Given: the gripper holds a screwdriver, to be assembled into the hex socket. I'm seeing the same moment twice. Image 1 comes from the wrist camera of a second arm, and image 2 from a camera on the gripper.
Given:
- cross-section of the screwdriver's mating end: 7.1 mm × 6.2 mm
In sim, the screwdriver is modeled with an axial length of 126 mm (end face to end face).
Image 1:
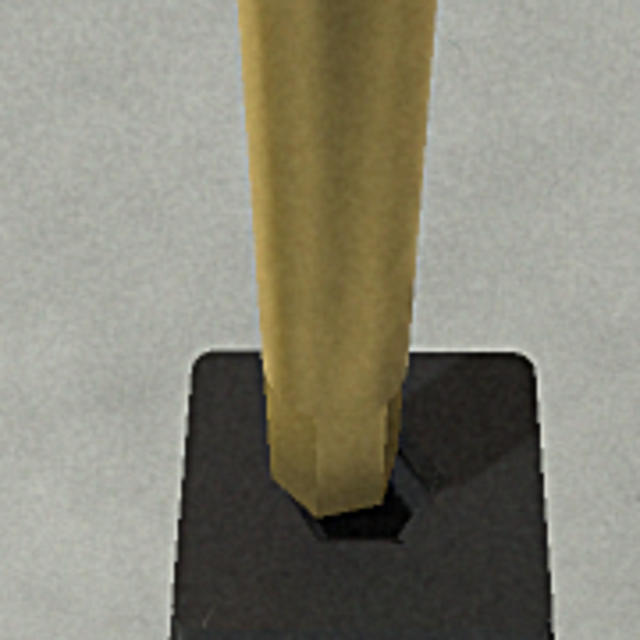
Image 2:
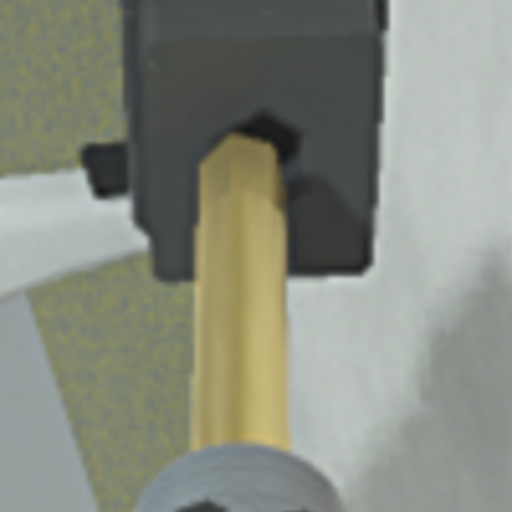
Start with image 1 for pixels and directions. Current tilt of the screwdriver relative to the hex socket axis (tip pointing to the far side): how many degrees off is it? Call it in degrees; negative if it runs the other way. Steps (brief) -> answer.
Tip at (334, 467)
20 mm back along its center line: (336, 217)
If it were straight, that would be at (328, 194)
The difference has a component of 22.2 px to the near side
At about 16.75 px/mm, that's 22.2 / 16.75 = 1.3 mm
Its rear end leans asin(1.3 / 20) = 4° that way, so its tip points to the far side
=> 4
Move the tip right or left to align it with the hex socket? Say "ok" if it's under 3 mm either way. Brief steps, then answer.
Tip at (334, 467), hex socket at (362, 481)
Gap along the axis ≈ 4.3 mm
Pushed straight in, it lands at (335, 511)
Its miss has a component of 27.1 px left
Scale that way ≈ 17.24 px/mm
Offset = 27.1 / 17.24 = 1.6 mm
=> ok
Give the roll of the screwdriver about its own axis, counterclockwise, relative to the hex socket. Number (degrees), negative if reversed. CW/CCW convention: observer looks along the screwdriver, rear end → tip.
15
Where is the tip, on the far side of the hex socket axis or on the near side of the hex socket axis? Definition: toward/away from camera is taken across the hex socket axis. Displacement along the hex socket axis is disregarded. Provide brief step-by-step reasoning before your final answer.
Image 1: tip at (334, 467), hex socket at (362, 481)
Image 2: tip at (241, 171), hex socket at (263, 164)
Let g be the gap along the axis, d the offset away from image 1's camera, and s the offset to the right in image 1
s ≈ -1.6 mm
In image 1 it looks 0.8 mm out along the axis: 0.58 g + 0.81 d + 0.01 s = 0.8
In image 2 it looks -1.9 mm across the axis (right is positive): 0.99 d - 0.14 s = -1.9
Solving: g = 4.4 mm, d = -2.1 mm
=> Near side
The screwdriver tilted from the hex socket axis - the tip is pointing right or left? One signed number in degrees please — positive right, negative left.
-1
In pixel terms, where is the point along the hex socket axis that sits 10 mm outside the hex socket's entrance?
(363, 370)
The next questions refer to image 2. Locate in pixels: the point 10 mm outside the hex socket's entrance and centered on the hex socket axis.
(272, 223)
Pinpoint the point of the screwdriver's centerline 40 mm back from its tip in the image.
(241, 456)
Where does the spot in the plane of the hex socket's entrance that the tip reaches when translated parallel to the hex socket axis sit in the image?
(238, 147)
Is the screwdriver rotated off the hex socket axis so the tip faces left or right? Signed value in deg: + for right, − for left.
4
